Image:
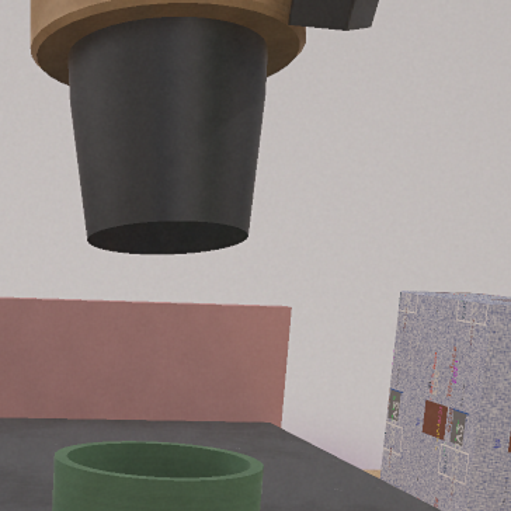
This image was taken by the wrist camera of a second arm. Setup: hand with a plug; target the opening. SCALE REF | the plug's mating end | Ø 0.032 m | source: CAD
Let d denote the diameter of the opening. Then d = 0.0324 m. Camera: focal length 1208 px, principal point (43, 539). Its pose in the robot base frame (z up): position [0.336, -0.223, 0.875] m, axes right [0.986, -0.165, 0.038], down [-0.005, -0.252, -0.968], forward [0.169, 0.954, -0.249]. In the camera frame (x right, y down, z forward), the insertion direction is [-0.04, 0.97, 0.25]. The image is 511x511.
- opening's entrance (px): (158, 459)
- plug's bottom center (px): (167, 239)
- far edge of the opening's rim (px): (159, 443)
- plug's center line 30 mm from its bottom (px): (166, 54)
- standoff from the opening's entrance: 37.7 mm
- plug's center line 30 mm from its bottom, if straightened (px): (179, 44)
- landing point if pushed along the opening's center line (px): (153, 464)
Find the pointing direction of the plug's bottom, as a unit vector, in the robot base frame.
[0.01, -0.22, -0.98]
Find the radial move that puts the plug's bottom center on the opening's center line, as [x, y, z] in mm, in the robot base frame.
[2.1, 4.6, 0.0]
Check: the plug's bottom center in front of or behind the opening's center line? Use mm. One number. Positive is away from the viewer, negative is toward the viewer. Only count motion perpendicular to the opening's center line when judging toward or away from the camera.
-5.0
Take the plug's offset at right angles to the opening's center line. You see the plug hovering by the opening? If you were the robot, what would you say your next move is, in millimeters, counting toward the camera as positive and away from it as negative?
-5.0 mm
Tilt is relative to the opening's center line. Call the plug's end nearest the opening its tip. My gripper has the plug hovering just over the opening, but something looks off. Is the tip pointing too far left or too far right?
Too far right.
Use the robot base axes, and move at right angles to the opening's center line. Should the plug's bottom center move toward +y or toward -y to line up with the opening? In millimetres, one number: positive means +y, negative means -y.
4.6
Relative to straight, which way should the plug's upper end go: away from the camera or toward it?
Its upper end should go toward the camera.
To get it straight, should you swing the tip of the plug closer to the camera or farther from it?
farther
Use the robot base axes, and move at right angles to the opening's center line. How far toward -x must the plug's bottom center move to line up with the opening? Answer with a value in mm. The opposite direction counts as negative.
-2.1
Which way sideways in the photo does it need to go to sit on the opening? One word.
right
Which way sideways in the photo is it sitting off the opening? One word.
left
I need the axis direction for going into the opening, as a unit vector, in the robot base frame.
[0.00, 0.00, -1.00]
